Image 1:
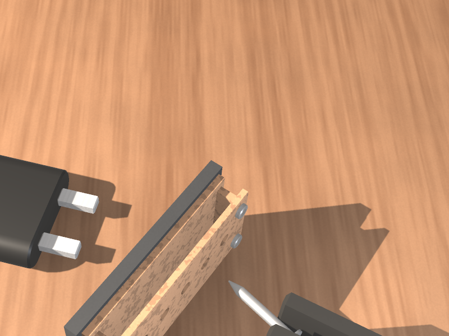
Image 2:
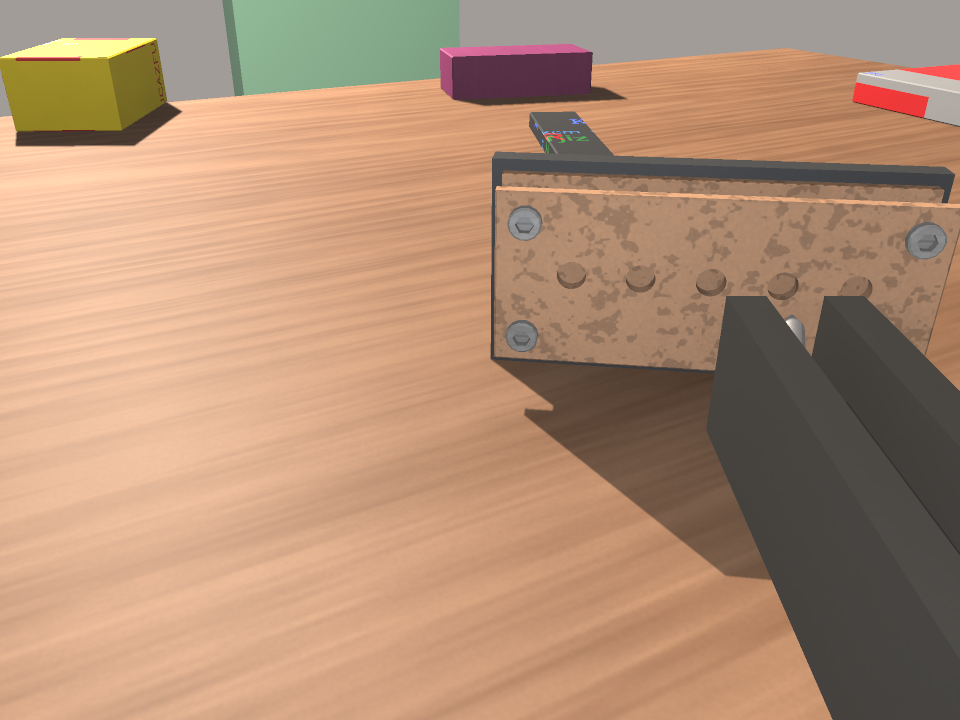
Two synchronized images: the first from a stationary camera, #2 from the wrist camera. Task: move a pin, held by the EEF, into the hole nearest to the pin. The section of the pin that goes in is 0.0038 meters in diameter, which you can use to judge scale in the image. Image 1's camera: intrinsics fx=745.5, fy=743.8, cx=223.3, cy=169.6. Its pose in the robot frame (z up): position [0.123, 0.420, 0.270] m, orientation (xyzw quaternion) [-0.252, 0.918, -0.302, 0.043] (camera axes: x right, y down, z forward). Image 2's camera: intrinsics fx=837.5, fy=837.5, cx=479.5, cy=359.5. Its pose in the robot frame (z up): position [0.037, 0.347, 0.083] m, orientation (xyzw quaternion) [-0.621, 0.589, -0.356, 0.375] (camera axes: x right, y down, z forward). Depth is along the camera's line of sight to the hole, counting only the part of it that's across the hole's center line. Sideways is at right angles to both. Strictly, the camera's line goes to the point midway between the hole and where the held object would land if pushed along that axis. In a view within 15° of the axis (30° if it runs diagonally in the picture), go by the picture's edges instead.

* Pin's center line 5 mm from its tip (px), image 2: [791, 327]
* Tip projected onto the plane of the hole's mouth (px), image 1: [204, 265]
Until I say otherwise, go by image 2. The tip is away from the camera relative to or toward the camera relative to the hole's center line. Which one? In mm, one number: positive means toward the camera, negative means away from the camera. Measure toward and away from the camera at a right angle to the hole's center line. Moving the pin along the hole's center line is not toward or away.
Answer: -0.5
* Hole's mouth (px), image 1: [205, 263]
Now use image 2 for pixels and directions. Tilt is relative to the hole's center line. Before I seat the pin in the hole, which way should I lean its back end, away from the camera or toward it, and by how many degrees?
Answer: Away from the camera, by 5.9 degrees.
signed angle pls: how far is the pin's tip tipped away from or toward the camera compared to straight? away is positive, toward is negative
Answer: +5.9°
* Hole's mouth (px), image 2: [783, 286]
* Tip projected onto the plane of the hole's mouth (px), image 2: [780, 290]
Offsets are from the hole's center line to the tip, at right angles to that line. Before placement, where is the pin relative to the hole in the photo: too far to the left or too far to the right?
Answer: It's too far to the left.
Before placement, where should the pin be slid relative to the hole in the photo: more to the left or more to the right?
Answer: It should be slid more to the right.
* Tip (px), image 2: [791, 315]
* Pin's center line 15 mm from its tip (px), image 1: [258, 308]
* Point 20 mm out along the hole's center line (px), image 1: [250, 292]
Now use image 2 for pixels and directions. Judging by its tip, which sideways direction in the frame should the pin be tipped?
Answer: Left
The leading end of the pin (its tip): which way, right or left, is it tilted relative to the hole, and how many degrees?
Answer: Right, 8.6°
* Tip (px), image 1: [228, 280]
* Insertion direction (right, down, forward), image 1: [-0.83, -0.49, 0.28]
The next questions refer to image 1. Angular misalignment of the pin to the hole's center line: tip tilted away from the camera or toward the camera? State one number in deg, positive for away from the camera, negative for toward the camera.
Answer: 5.0
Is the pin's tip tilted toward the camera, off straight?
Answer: No.
